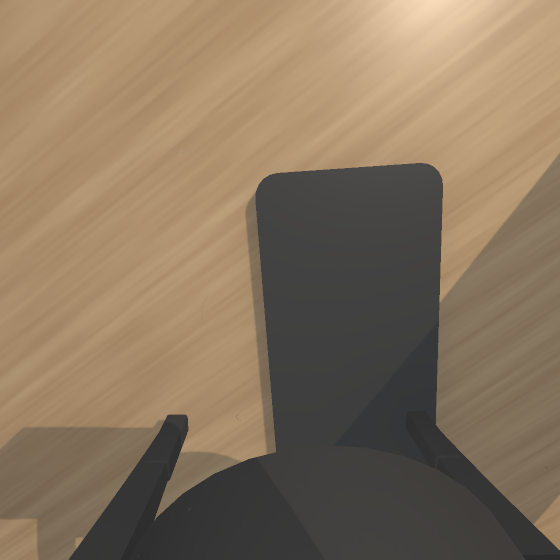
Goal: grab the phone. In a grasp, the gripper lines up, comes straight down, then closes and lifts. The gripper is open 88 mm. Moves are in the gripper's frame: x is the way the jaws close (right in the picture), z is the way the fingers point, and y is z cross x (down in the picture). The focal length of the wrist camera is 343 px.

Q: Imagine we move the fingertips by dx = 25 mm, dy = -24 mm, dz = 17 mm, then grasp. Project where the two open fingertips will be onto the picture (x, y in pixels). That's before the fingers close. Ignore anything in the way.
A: [252, 349] and [451, 347]

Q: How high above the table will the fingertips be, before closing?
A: 5 mm

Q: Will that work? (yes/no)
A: yes
